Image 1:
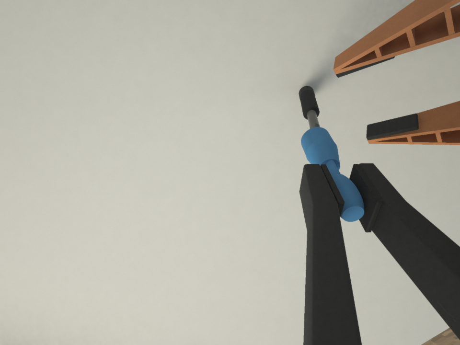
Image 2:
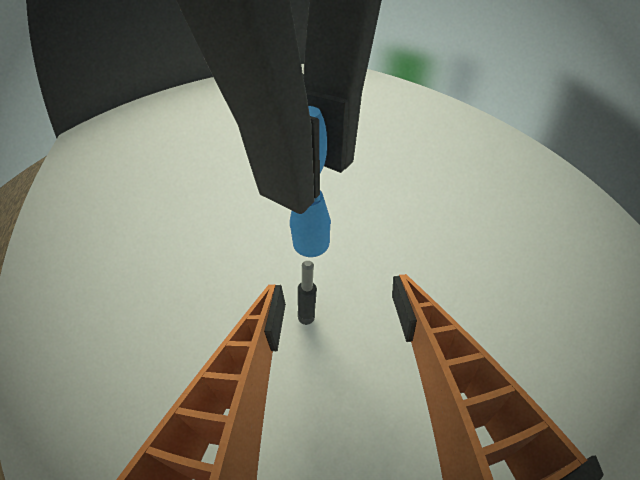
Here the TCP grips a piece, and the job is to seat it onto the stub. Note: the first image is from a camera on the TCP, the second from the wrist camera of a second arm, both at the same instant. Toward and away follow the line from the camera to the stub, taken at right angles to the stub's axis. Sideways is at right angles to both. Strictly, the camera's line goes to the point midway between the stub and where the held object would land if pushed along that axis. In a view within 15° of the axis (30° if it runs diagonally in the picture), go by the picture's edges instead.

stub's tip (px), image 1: (315, 128)
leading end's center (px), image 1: (315, 139)
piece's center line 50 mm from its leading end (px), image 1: (349, 206)
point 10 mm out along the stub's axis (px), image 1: (317, 138)
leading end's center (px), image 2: (311, 242)
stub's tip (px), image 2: (307, 263)
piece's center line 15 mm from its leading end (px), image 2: (309, 216)
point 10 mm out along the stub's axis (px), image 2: (308, 247)
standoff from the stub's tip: 12.0 mm
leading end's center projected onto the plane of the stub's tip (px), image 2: (310, 261)
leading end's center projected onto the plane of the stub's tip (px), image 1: (312, 128)

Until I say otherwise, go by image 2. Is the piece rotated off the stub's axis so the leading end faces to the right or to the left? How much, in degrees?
right, 4°

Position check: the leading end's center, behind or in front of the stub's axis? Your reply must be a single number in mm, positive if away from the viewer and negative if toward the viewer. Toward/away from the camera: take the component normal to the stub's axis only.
+1.1

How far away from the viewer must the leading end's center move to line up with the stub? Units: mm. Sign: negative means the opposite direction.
-1.1

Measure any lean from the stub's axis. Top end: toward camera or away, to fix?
away

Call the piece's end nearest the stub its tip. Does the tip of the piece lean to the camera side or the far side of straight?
It leans to the far side, by 7°.

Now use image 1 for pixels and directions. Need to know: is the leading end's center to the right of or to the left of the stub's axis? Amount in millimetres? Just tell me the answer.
left, 1.3 mm
